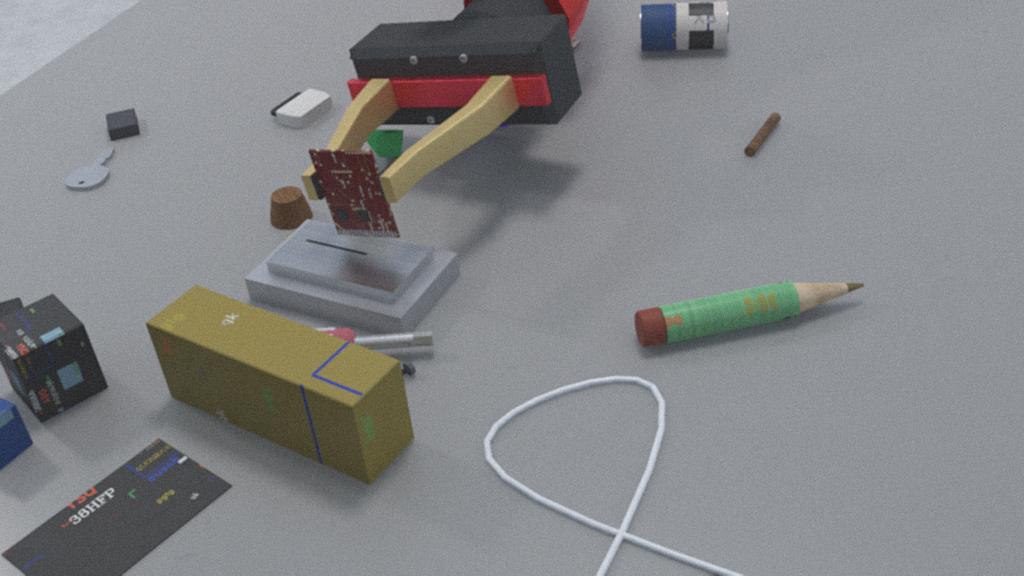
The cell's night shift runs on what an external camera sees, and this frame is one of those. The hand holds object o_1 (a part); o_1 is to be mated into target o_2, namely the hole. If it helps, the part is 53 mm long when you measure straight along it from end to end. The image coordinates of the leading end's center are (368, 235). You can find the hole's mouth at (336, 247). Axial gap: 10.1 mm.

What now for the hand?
Tilt the part's top 7 degrees to the right and 6 degrees nearer to the camera, pivoting on its leading end. Move the part 18.5 mm to the left and 10.5 mm further from the camera. Then push it straight in.
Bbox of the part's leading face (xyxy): [338, 233, 400, 238]
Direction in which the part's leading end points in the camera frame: [0.22, 0.82, 0.53]
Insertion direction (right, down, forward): [0.08, 0.79, 0.60]
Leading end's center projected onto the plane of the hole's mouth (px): (371, 251)
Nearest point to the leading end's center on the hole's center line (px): (332, 231)
